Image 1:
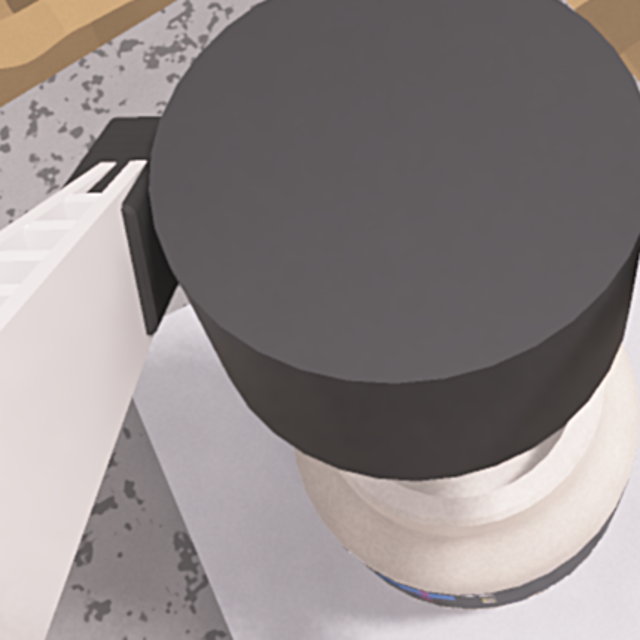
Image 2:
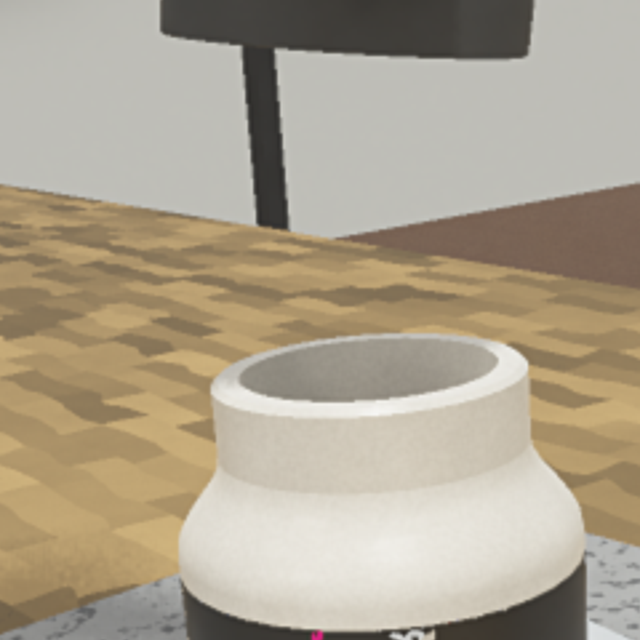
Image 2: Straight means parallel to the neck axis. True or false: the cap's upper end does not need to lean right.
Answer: true
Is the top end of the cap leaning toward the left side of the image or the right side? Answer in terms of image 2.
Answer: Right side
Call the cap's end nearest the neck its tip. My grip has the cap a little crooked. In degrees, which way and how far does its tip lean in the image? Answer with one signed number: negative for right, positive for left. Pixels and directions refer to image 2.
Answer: 8°
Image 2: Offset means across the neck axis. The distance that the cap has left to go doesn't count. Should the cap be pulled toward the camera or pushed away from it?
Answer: pulled
